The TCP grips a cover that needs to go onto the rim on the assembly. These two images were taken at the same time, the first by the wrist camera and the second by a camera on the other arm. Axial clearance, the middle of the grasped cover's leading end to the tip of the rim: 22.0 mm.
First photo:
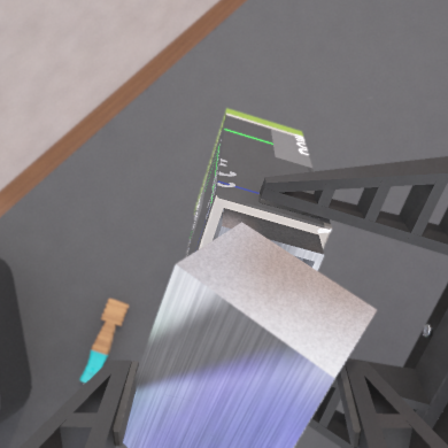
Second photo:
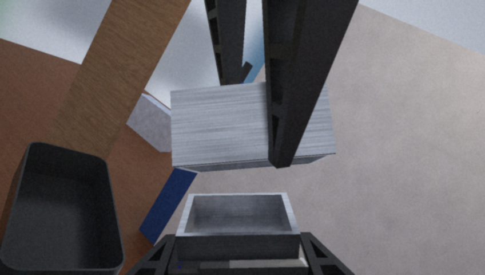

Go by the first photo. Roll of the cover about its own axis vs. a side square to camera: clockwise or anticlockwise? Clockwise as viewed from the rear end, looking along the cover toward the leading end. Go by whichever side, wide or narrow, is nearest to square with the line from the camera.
anticlockwise
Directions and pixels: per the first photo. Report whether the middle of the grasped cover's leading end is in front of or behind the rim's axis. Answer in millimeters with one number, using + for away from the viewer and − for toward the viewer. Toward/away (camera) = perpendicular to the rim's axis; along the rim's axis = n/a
-5.1
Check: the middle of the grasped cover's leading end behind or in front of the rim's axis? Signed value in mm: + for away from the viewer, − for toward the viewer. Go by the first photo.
-5.1
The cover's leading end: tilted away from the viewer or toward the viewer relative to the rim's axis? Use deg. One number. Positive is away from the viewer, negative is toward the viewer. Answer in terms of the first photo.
7
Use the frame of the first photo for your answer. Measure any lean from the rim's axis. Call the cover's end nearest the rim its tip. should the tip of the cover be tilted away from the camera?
no
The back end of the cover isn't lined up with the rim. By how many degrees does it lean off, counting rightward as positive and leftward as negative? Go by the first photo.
-29°
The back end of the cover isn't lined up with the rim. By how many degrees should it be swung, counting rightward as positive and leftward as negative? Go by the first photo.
+29°
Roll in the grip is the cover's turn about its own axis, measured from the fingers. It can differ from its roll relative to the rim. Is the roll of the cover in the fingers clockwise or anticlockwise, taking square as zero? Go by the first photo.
clockwise
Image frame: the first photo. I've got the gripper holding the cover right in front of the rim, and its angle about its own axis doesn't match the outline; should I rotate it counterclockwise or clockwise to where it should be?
Rotate it 3° counterclockwise.
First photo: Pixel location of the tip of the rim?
(248, 308)
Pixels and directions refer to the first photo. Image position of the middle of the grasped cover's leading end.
(266, 345)
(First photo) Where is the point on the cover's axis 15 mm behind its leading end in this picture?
(234, 380)
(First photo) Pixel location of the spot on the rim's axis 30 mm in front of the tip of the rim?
(248, 387)
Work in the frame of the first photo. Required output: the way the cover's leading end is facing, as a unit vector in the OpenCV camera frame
[0.47, -0.24, 0.85]
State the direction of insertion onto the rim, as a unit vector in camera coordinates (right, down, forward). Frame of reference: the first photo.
[-0.02, -0.37, 0.93]
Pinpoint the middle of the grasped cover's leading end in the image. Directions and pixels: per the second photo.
(254, 165)
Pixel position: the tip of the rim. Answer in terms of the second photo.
(238, 211)
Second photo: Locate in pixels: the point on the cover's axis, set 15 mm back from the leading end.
(250, 126)
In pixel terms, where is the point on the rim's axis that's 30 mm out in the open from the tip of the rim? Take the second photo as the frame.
(237, 143)
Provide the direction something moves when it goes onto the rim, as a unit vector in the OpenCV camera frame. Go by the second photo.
[0.00, 0.95, 0.32]
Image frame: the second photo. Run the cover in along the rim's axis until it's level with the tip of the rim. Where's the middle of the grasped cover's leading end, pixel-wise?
(253, 214)
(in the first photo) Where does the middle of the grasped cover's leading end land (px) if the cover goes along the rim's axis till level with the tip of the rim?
(263, 292)
